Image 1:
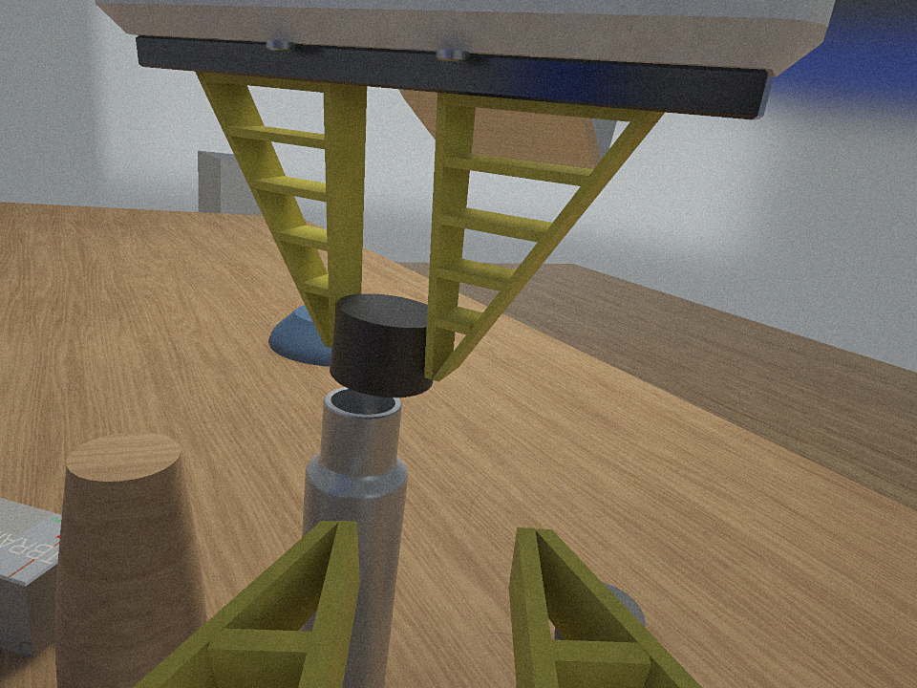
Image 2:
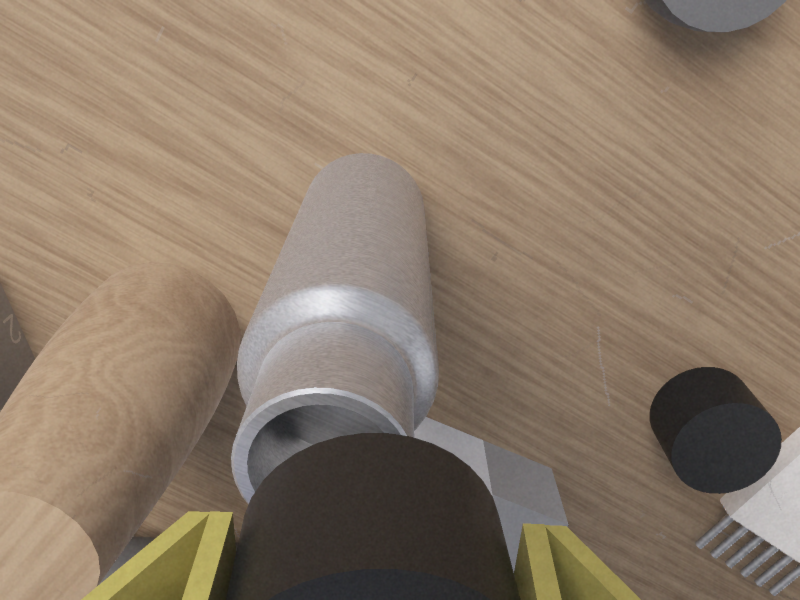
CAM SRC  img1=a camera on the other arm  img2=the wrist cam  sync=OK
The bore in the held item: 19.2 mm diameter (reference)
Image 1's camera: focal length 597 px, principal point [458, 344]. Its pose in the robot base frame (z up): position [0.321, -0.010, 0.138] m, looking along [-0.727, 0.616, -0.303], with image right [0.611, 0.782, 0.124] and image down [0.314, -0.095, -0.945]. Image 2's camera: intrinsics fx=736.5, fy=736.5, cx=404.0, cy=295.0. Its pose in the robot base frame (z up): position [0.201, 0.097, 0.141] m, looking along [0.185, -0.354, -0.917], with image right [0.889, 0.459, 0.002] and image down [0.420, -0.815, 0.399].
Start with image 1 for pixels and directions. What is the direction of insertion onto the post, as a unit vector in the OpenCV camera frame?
[-0.12, 0.94, 0.30]
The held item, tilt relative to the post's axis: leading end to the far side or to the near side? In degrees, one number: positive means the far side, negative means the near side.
1
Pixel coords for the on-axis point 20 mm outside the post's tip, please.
[370, 315]
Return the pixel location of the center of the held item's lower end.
[381, 375]
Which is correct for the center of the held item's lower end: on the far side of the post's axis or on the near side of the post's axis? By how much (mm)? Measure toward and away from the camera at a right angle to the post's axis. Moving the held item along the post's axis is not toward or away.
4 mm to the near side
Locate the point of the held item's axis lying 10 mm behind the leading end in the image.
[387, 332]
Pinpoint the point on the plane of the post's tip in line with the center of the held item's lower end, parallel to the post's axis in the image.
[378, 408]
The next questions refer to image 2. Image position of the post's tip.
[322, 469]
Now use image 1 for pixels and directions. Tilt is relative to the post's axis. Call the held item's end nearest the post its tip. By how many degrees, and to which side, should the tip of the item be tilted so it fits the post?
3° to the right
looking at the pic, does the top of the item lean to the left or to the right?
right
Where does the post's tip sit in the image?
[363, 400]
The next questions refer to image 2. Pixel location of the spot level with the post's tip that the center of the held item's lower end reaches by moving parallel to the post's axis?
[375, 482]
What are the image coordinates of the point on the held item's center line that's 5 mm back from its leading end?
[372, 582]
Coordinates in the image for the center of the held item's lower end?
[372, 539]
